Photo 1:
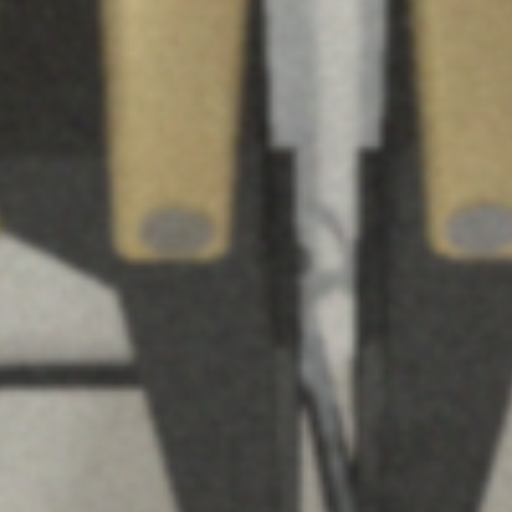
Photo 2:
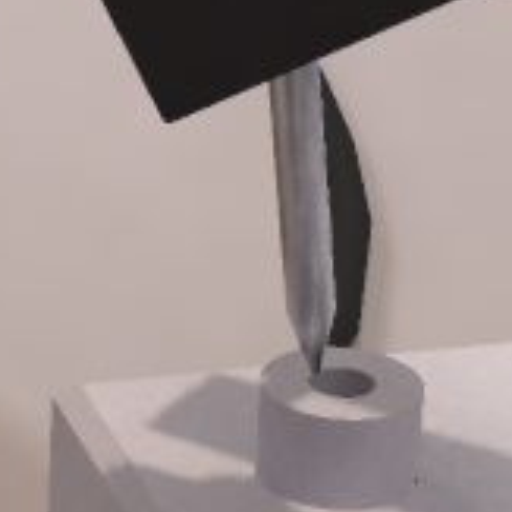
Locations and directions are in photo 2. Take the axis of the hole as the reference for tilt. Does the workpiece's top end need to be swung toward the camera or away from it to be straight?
The top end needs to be swung away from the camera.

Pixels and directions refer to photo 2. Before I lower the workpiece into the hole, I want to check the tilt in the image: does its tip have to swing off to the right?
No

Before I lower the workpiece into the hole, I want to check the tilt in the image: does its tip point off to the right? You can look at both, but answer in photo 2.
Yes

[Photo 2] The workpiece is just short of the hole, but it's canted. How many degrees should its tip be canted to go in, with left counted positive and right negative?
+7°

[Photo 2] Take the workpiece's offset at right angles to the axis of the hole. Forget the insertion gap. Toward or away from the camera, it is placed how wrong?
Too far away from the camera

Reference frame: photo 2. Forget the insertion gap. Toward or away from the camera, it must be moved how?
Toward the camera

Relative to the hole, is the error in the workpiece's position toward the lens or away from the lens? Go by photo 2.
Away from the lens

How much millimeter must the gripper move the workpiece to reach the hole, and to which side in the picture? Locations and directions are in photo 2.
2 mm to the right
